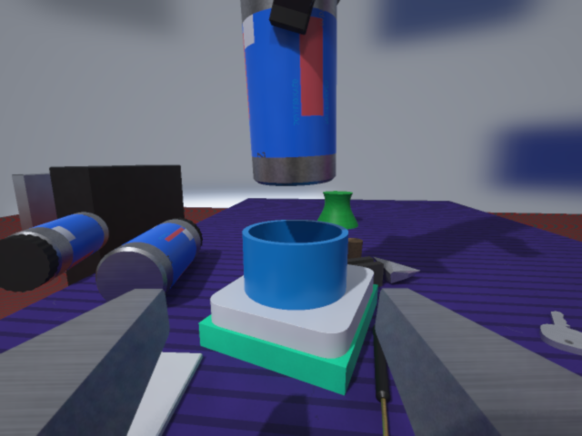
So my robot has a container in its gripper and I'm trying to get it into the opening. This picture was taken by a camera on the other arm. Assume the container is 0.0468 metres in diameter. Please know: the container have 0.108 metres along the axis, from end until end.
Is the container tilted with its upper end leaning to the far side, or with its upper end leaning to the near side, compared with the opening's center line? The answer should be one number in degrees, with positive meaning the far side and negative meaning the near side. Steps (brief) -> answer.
Lower end at [294, 179]
50 mm back along its center line: [291, 85]
If it were straight, that would be at [294, 86]
The difference has a component of 2.0 px to the near side
At about 0.49 px/mm, that's 2.0 / 0.49 = 4.1 mm
Its upper end leans asin(4.1 / 50) = 5° that way, so its lower end points to the far side
Answer: -5
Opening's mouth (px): [295, 230]
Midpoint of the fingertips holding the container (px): [293, 46]
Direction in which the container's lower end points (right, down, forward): [0.04, 0.96, 0.27]
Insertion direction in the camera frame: [0.00, 0.98, 0.20]
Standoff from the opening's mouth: 30.0 mm
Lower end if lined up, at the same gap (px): [295, 179]
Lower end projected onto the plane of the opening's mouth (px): [294, 230]
